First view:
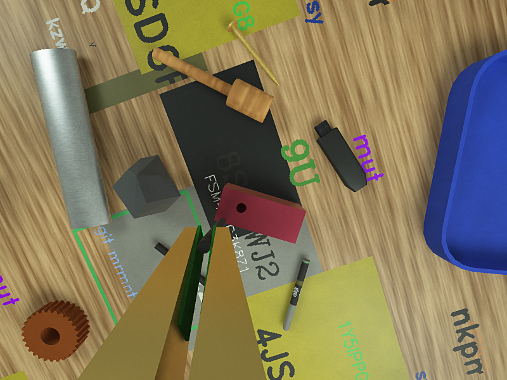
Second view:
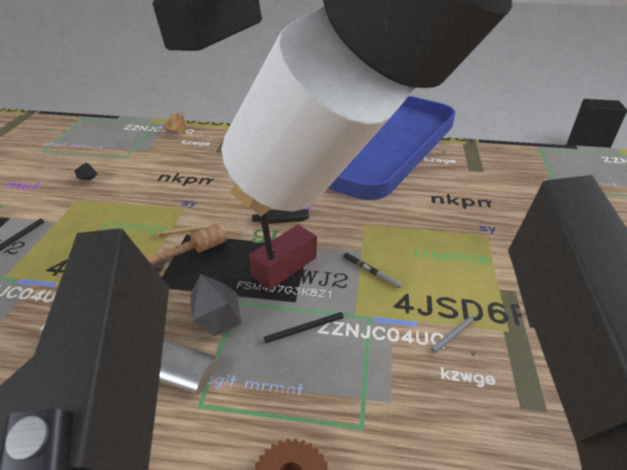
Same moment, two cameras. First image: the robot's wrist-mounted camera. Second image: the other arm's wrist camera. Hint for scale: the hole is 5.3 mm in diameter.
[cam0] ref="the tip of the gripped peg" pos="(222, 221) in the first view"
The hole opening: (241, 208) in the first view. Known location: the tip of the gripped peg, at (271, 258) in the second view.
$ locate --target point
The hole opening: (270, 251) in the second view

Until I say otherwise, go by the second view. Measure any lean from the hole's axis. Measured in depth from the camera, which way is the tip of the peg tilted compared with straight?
Toward the camera
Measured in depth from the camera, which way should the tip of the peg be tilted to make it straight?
Away from the camera
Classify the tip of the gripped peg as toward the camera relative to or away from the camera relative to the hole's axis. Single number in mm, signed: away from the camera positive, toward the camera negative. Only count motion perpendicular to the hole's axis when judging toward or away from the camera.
-11.6
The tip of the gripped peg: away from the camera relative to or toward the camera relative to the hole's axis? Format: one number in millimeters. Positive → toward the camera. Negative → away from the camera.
11.6
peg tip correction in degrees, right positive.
-5
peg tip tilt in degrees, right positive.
5
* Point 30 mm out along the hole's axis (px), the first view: (238, 222)
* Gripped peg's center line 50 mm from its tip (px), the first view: (204, 245)
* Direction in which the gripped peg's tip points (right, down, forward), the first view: [-0.01, -0.03, 1.00]
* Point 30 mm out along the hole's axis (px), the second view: (268, 216)
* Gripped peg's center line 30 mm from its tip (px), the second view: (264, 220)
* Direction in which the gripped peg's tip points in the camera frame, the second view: [0.09, 0.81, 0.58]
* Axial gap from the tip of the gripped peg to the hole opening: 4.4 mm
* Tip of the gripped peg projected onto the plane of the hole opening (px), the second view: (271, 263)
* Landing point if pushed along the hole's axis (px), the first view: (223, 219)
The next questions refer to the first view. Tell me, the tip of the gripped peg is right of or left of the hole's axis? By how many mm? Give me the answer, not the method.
Left, 9.7 mm
